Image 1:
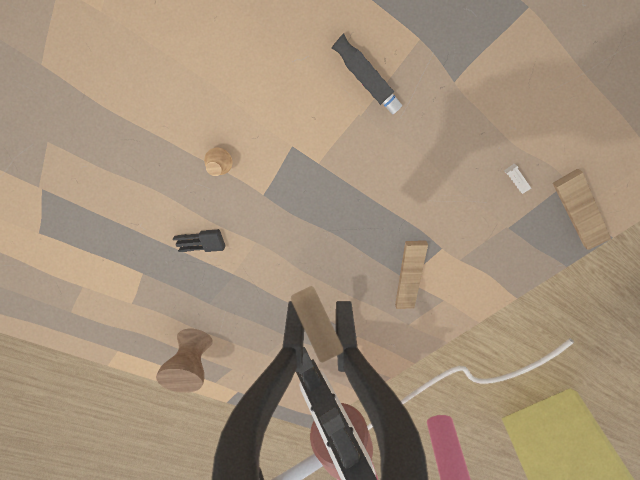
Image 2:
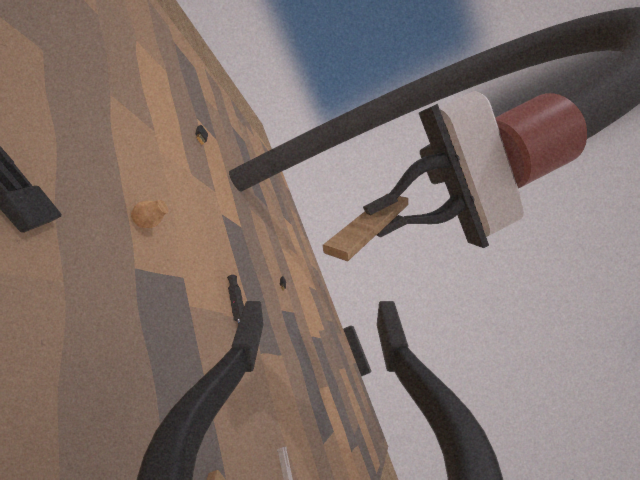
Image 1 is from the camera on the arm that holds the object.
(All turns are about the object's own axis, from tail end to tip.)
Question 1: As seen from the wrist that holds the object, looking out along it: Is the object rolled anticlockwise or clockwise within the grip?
anticlockwise
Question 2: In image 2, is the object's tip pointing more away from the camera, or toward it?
toward
